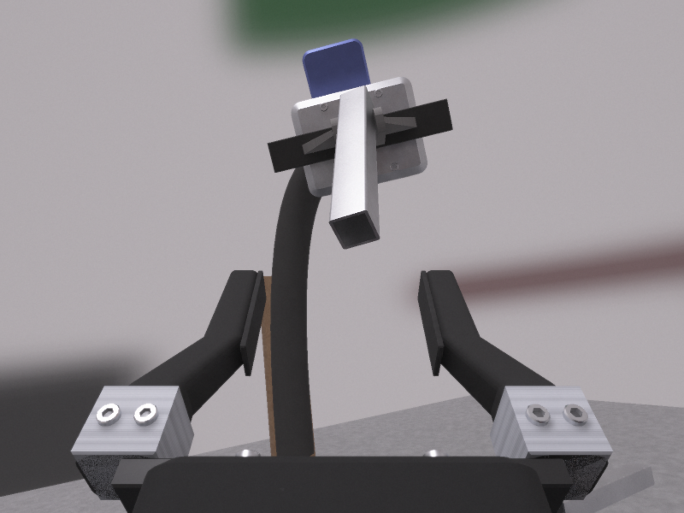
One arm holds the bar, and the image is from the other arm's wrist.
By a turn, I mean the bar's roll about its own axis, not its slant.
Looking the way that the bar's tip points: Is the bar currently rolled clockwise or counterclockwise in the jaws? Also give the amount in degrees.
clockwise, 10°

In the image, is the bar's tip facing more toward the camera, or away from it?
toward
